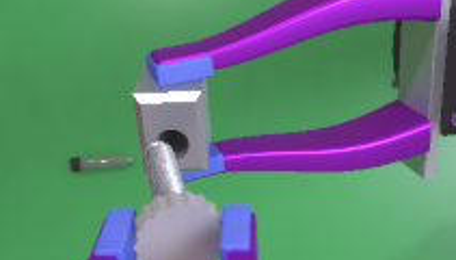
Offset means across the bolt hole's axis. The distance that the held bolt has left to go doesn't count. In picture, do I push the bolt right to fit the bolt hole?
Yes
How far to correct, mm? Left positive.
-3.7 mm
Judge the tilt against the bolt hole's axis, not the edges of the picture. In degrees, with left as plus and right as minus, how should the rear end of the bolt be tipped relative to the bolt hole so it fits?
+11°
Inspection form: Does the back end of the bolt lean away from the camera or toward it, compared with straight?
The back end leans 4° toward the camera.
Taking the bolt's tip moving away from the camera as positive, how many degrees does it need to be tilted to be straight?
-4°
